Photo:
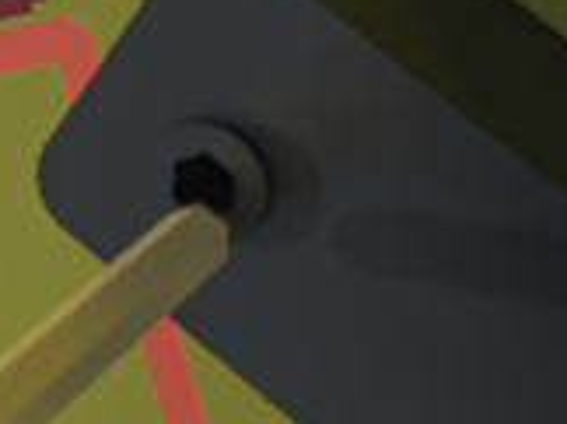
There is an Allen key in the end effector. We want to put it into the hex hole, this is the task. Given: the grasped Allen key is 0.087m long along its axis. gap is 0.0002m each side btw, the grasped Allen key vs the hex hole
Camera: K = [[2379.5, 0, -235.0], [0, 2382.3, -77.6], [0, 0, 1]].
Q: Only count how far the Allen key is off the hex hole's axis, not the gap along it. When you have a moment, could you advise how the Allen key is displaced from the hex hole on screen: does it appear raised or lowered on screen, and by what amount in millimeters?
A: Lowered, 3 mm
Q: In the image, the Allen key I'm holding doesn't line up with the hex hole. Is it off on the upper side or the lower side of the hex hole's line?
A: lower
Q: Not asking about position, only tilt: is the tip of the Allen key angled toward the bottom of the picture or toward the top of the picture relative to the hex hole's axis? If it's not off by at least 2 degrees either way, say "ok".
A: ok
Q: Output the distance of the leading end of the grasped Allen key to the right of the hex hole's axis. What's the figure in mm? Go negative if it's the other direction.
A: 1
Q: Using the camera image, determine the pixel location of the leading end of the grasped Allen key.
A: (199, 236)
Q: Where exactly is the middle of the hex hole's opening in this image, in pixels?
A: (203, 186)
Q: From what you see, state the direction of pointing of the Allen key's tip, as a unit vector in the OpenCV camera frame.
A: [0.51, -0.20, 0.83]
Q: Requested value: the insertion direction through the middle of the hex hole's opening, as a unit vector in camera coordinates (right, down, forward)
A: [0.51, -0.20, 0.83]
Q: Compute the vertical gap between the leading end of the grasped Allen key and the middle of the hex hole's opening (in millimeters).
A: 3
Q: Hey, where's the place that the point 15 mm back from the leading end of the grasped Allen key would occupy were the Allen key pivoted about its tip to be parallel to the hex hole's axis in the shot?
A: (115, 307)
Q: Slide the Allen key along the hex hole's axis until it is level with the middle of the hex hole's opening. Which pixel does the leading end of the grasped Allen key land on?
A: (214, 223)
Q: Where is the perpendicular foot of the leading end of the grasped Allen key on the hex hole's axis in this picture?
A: (188, 198)
